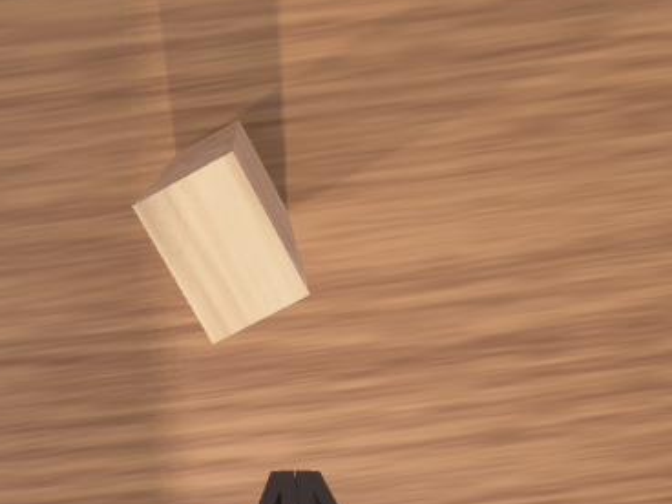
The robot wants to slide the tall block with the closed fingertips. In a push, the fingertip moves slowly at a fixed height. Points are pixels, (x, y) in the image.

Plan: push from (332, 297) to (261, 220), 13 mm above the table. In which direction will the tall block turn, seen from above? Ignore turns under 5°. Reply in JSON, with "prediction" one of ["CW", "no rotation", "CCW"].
{"prediction": "no rotation"}
